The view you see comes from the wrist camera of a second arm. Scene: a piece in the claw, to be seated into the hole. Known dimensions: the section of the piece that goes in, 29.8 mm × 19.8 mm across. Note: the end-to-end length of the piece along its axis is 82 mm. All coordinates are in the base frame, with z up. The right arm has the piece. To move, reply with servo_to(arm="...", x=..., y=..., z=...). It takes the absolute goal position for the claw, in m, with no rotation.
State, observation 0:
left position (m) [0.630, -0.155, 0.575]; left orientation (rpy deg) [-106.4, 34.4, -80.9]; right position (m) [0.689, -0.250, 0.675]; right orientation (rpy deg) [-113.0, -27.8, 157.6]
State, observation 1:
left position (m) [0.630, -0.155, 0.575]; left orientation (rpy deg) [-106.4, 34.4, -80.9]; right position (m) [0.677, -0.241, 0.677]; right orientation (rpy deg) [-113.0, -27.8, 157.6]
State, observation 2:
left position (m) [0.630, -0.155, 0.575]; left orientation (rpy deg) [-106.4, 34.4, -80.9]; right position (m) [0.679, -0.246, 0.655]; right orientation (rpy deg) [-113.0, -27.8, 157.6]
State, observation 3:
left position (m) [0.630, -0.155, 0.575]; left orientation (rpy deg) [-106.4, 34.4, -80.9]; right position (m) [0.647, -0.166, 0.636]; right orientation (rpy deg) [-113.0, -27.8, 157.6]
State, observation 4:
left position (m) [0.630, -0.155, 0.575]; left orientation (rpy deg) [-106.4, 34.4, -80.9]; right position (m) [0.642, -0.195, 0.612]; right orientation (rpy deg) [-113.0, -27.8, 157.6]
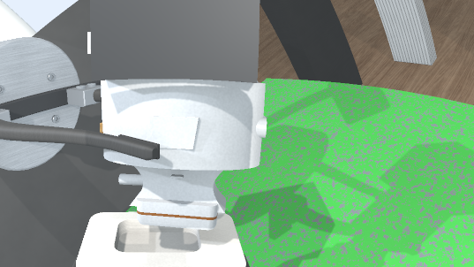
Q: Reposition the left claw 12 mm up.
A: servo_to(arm="left", x=0.630, y=-0.155, z=0.587)
